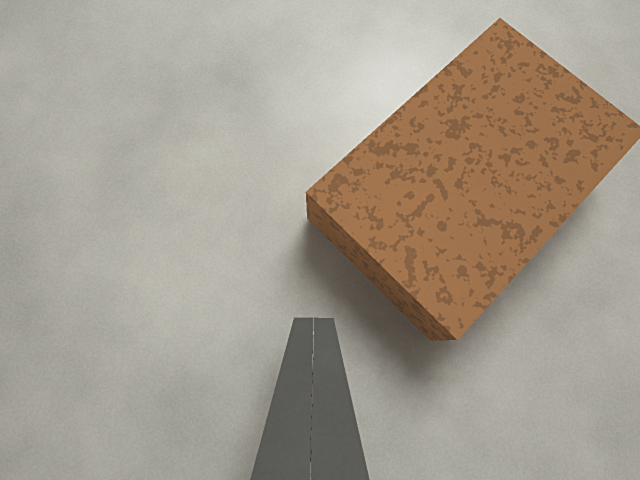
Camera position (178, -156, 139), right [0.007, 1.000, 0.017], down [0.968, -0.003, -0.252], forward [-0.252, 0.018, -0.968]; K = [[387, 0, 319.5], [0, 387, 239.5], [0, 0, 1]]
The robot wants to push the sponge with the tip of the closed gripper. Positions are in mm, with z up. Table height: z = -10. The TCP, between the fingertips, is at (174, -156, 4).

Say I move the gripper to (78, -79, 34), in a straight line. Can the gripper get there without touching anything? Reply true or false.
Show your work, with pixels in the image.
Path of the gripper's tip: (313, 328) to (546, 26)
Height above the table: 14 mm to 44 mm
After 24 mm, a finger hits the sponge at (377, 261).
Answer: false
